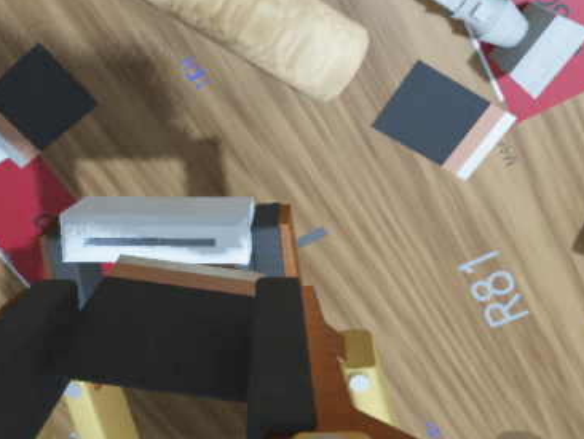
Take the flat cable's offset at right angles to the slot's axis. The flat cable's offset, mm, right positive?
11.7 mm

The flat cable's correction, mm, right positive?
-11.7 mm

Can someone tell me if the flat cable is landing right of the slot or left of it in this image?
It's landing right of it.

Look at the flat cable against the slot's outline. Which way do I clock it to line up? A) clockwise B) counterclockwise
B

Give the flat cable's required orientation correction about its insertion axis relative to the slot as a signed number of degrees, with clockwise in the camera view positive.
-9°

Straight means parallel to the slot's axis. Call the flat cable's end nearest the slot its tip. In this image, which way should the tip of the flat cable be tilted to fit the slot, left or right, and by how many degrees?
Right, 4 degrees

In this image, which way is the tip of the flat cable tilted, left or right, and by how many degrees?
Left, 4 degrees

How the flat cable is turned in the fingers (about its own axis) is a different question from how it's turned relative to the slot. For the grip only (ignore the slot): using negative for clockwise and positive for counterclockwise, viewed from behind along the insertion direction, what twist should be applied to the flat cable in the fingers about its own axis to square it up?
9°

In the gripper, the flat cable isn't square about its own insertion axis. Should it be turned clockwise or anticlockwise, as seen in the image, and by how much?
anticlockwise, 9°
